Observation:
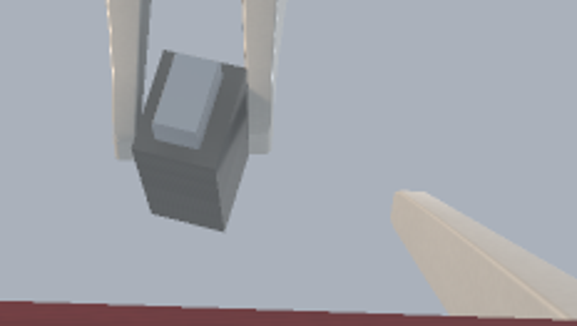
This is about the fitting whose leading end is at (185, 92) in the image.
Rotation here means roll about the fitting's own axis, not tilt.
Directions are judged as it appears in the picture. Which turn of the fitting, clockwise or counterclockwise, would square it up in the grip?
Counterclockwise
